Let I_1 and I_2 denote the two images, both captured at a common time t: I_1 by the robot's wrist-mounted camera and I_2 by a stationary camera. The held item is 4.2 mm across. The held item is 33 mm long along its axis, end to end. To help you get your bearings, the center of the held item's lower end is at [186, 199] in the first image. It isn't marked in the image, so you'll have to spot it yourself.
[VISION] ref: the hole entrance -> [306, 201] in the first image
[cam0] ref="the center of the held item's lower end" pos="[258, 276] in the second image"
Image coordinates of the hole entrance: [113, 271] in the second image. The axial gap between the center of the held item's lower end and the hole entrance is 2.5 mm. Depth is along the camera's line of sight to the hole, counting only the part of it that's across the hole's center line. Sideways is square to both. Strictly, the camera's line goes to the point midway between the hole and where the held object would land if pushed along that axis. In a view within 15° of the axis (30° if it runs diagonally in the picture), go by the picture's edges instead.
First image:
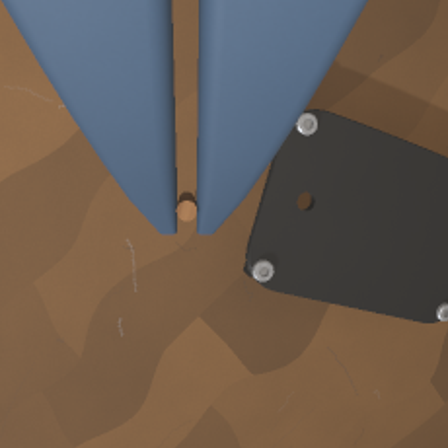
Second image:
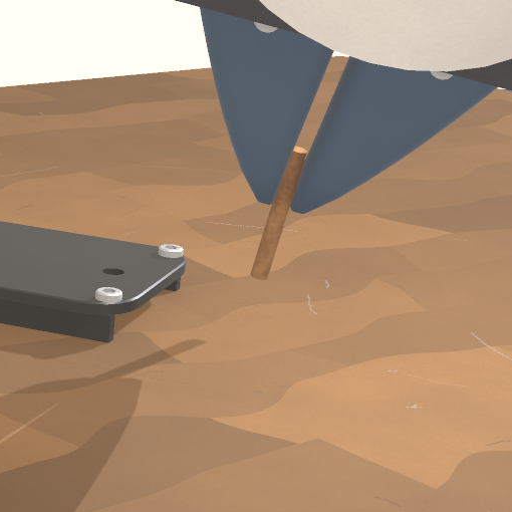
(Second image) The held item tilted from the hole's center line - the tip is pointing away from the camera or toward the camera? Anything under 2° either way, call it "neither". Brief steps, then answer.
If it were straight, the held item would be seen about 74° from end-on
It's seen about 68° from end-on
Its rear end leans 74 - 68 = 6° toward the camera, so its tip points away from the camera
Final answer: Away
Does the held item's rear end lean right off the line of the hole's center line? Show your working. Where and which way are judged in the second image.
Tip at [258, 276]
30 mm back along its center line: [295, 160]
If it were straight, that would be at [270, 152]
The difference has a component of 24.4 px right
At about 4.36 px/mm, that's 24.4 / 4.36 = 5.6 mm
Its rear end leans asin(5.6 / 30) = 11° that way, so its tip points left
Final answer: Yes
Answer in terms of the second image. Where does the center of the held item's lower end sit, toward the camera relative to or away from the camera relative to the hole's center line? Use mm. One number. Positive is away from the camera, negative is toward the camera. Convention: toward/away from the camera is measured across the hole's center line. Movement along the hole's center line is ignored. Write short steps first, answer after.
The second image: tip at [258, 276], hole at [113, 271]
The first image: tip at [186, 199], hole at [306, 201]
Let g be the gap along the axis, d the offset away from the second image's camera, and s the offset to the right in the second image
s ≈ 34.7 mm
In the second image it looks 1.1 mm out along the axis: 0.96 g + 0.28 d - 0.01 s = 1.1
In the first image it looks 12.1 mm across the axis (down is positive): 0.9 d + 0.43 s = 12.1
Solving: g = 2.4 mm, d = -3.1 mm
Final answer: -3.1
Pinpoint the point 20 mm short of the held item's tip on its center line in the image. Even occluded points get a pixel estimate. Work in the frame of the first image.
[186, 205]
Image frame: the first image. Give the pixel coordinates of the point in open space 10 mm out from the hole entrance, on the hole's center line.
[320, 208]
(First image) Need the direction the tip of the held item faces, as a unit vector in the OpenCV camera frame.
[0.02, -0.20, 0.98]
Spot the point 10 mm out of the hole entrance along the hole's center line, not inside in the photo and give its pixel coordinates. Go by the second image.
[115, 231]
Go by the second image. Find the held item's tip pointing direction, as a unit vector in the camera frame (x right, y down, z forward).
[-0.22, 0.87, 0.45]
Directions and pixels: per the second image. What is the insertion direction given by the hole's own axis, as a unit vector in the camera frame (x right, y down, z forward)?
[-0.05, 0.94, 0.34]
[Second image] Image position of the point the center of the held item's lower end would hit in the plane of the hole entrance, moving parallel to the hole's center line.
[257, 286]
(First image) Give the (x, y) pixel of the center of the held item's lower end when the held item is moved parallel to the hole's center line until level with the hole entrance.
[185, 197]
